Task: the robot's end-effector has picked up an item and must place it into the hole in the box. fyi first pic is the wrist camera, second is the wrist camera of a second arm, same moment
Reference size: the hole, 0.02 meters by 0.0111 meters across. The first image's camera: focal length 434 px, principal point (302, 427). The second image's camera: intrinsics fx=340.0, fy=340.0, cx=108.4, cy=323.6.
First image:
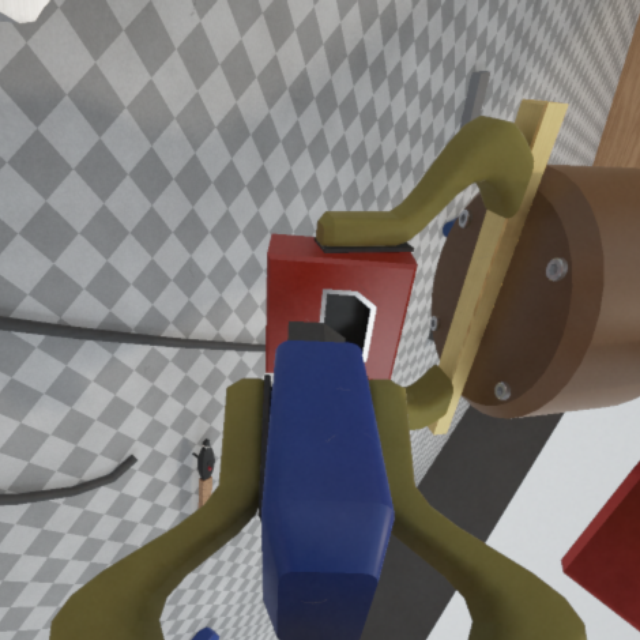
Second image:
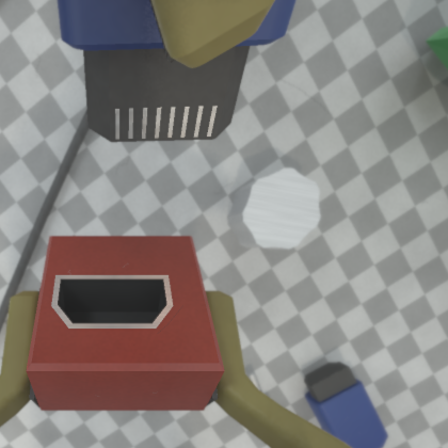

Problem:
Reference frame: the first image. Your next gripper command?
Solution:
Move the item 7.3 mm right and 7.6 mm away from the camera. Then push it straight in.
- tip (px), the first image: (313, 367)
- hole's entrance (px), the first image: (344, 333)
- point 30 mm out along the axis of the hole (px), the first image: (353, 405)
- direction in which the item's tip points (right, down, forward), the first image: [0.00, -0.66, 0.75]
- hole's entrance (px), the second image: (112, 300)
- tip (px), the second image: (158, 123)
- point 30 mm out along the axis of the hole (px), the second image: (114, 124)
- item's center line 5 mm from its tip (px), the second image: (162, 81)
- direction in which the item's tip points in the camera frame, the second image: [0.02, 0.60, 0.80]
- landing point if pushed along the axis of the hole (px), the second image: (143, 268)
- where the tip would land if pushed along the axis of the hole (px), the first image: (313, 307)

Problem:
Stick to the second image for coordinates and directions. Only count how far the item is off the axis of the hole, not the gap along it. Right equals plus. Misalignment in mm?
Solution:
5.5 mm

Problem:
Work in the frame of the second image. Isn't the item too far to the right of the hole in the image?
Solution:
Yes
